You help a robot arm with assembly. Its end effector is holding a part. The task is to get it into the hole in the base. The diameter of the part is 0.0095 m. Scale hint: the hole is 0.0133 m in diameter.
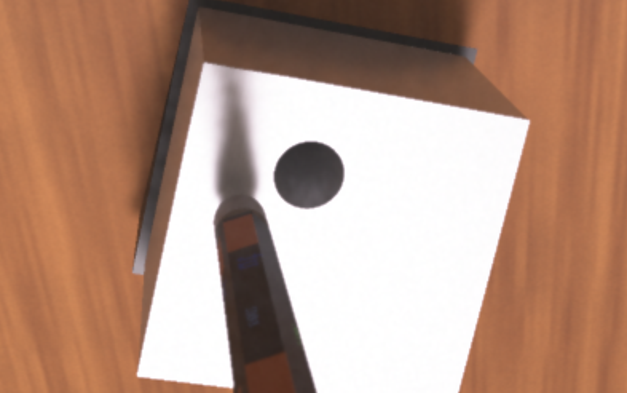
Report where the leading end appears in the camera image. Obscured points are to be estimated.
[239, 219]

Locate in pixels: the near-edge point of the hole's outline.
[301, 141]

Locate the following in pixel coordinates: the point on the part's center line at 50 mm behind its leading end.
[264, 339]

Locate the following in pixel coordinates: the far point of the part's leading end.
[244, 239]

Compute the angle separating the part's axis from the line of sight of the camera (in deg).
18 degrees

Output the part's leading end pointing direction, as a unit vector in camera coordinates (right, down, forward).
[-0.15, -0.08, 0.99]

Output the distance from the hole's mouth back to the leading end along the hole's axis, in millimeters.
5.9 mm

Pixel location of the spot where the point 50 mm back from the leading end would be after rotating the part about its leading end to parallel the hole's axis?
[262, 381]

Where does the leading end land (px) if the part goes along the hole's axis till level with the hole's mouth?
[237, 205]

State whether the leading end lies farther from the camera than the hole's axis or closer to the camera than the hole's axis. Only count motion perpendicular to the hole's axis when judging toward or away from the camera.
Farther

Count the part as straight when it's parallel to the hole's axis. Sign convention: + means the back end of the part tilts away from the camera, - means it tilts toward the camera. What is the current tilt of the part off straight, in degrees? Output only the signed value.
-6

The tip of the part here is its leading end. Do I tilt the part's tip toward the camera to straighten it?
Yes.

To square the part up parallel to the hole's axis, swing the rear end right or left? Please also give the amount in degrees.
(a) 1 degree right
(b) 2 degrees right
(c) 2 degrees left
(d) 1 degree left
c

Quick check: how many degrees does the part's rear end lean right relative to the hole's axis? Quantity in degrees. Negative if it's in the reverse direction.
+2
